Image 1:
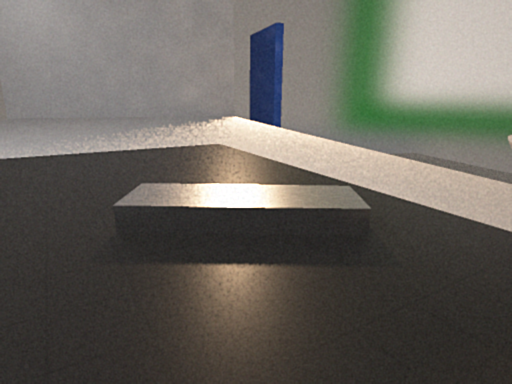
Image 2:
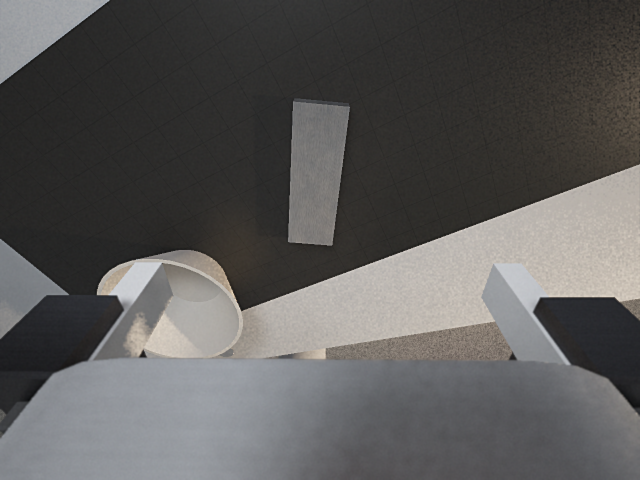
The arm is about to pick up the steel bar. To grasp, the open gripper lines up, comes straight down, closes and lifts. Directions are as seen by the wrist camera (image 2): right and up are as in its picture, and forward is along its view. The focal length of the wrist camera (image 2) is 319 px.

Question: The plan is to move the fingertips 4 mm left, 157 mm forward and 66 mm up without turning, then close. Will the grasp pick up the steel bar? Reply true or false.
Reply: true

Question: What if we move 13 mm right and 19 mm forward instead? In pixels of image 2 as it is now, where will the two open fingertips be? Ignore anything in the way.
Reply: (222, 271) and (492, 272)

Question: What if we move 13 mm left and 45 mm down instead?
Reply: (131, 407) and (445, 411)

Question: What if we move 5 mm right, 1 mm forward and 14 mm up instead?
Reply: (186, 234) and (497, 235)

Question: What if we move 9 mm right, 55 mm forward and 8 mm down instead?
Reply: (236, 280) and (446, 281)

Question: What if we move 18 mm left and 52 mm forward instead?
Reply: (182, 264) and (395, 265)

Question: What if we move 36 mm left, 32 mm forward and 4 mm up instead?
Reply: (123, 260) and (365, 260)

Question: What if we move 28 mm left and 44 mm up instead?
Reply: (89, 149) and (403, 147)
